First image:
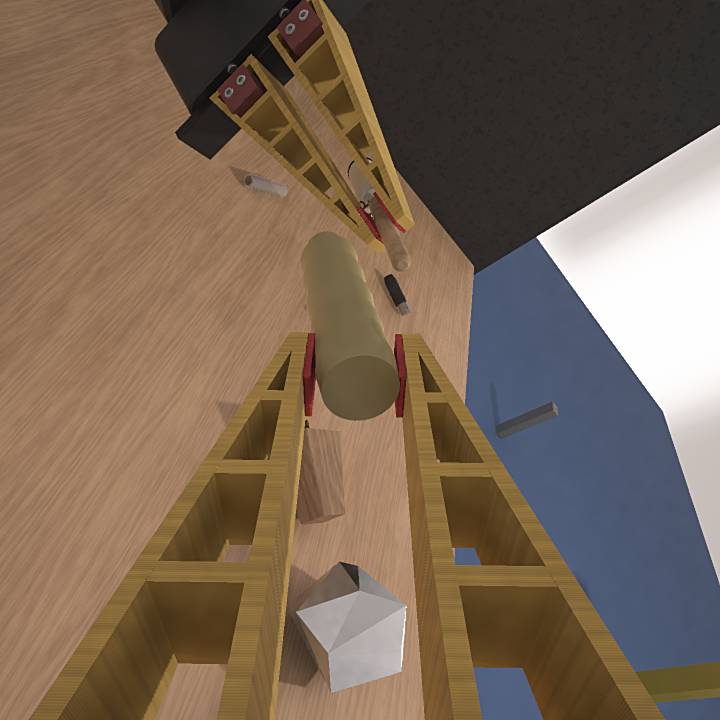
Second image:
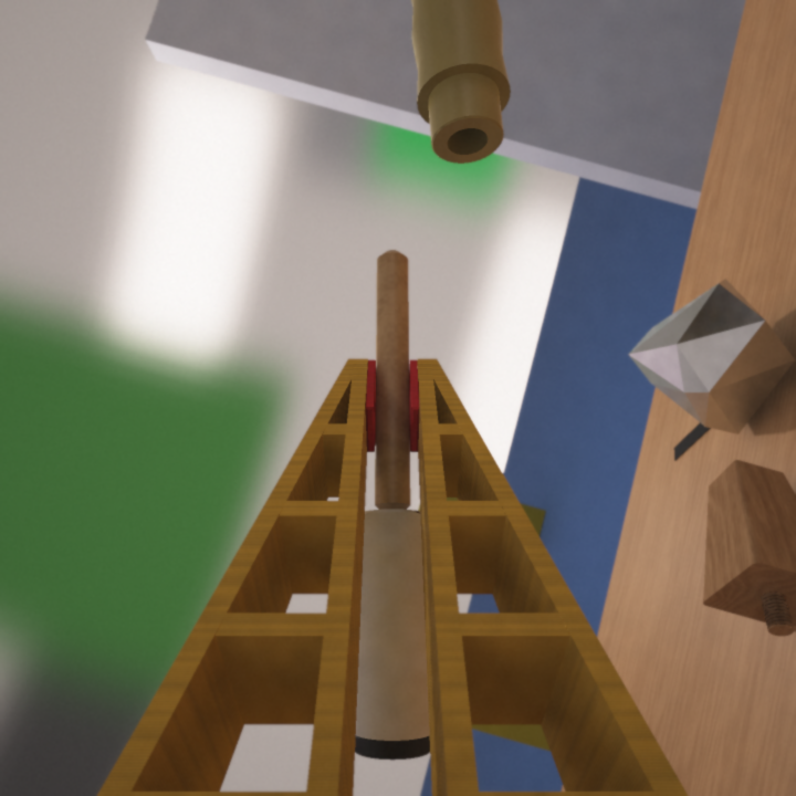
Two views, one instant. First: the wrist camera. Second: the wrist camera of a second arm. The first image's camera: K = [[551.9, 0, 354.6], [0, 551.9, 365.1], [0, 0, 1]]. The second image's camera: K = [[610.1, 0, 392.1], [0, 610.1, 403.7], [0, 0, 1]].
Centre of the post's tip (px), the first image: (402, 264)
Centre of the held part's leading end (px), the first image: (326, 251)
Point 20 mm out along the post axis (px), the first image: (414, 292)
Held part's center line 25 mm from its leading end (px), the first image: (334, 281)
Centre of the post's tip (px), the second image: (392, 254)
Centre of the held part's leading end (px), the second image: (467, 141)
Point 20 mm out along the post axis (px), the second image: (392, 181)
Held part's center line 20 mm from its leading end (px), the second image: (459, 56)
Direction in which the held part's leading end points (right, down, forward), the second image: [0.06, 0.97, -0.24]
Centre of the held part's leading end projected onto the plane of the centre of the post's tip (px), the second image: (469, 178)
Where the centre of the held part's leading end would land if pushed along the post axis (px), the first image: (324, 240)
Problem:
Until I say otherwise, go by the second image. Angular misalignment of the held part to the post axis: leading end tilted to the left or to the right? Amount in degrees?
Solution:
3° right
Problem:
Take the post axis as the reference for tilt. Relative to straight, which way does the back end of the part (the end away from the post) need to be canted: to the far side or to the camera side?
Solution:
Far side
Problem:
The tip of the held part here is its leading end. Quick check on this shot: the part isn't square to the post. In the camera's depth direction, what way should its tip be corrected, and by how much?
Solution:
Toward the camera, 4°
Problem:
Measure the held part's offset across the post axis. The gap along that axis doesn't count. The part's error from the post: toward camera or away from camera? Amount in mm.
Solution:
Toward camera, 26 mm.
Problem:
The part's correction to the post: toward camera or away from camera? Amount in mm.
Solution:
Away from camera, 26 mm.
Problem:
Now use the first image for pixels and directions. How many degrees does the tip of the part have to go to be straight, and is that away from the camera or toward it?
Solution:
5°, toward the camera
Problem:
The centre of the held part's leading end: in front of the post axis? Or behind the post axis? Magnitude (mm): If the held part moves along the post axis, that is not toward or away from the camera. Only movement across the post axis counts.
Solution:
19 mm in front
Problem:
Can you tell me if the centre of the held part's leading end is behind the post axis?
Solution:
No
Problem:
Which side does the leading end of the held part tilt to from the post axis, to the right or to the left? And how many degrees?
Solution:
1° left
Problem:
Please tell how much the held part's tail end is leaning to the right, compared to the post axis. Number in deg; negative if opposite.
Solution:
1
